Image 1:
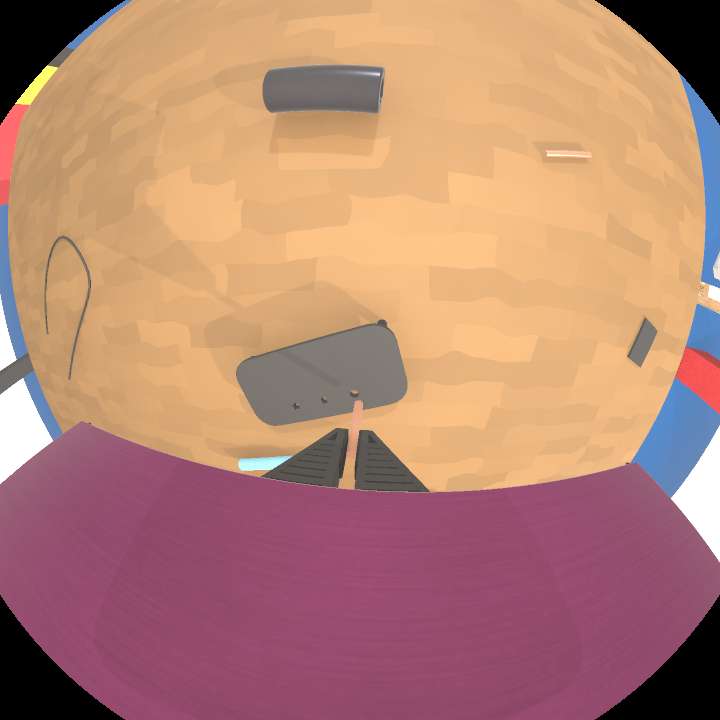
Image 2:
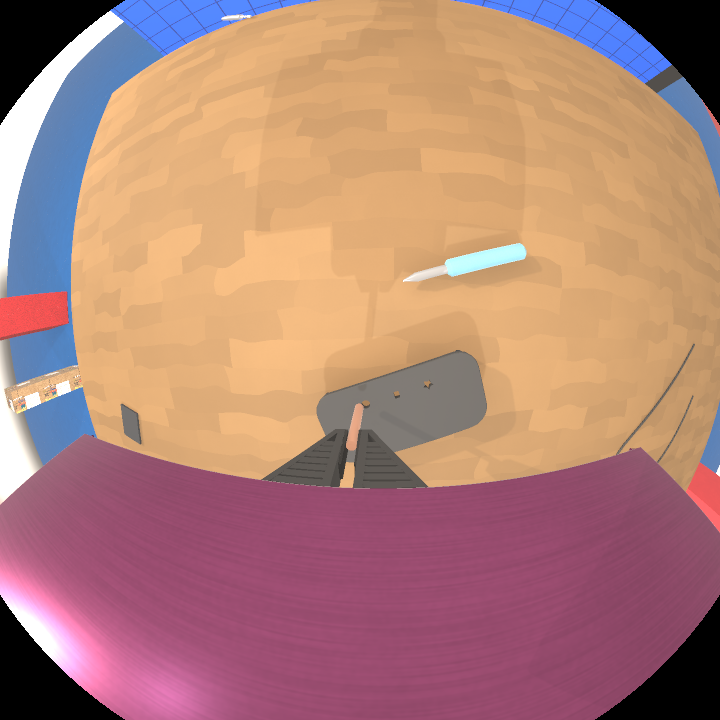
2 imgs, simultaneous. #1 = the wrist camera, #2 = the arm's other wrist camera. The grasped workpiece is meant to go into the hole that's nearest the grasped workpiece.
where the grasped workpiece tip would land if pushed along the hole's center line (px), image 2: (360, 402)
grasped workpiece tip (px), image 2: (359, 407)
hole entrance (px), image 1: (354, 394)
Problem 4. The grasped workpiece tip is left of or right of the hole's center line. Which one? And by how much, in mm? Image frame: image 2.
left, 2.9 mm
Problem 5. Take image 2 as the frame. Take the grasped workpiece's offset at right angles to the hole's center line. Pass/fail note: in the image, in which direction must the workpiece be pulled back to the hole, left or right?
Right
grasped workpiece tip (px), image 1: (358, 403)
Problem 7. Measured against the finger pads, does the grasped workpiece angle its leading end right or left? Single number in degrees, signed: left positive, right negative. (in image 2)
0
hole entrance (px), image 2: (365, 404)
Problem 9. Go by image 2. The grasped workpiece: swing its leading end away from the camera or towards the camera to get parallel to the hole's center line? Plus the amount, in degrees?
away, 1 degree
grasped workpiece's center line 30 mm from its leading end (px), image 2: (352, 439)
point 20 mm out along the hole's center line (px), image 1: (349, 419)
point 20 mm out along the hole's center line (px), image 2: (363, 421)
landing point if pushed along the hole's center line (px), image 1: (359, 396)
